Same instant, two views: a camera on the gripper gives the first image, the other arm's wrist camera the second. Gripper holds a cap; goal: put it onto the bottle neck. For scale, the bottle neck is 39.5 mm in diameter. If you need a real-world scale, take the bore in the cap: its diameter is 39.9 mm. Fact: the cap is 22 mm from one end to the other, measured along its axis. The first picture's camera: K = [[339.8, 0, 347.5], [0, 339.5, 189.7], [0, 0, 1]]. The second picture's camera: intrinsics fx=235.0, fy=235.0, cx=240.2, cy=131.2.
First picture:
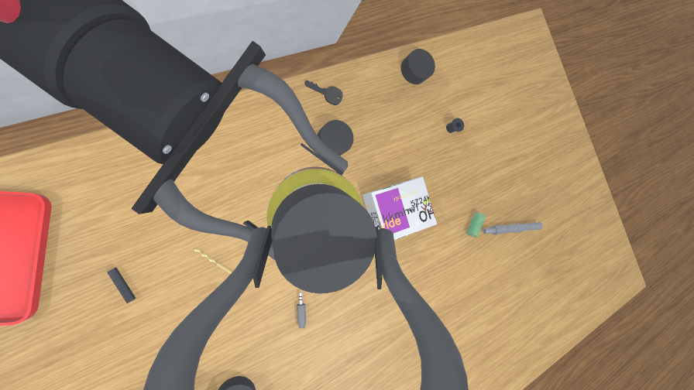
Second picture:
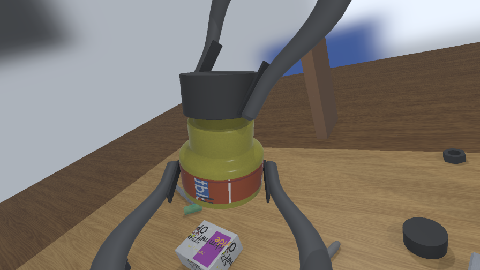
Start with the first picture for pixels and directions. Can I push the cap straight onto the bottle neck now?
No. Tilt the cap's tail end 8° left and 4° toward the top of the picture, pivoting on its leading end. Then guide it straight on.
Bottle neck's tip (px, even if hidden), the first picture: x=317, y=226
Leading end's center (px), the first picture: x=317, y=228
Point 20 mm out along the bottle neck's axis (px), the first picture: x=319, y=237
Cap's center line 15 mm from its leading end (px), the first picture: x=324, y=239
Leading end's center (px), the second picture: x=220, y=111
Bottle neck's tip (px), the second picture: x=220, y=117
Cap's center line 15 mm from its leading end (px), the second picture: x=219, y=85
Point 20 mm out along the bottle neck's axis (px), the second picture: x=219, y=84
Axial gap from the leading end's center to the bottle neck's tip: 4 mm
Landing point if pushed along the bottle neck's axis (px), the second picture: x=220, y=117
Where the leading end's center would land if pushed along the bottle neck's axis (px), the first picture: x=317, y=226
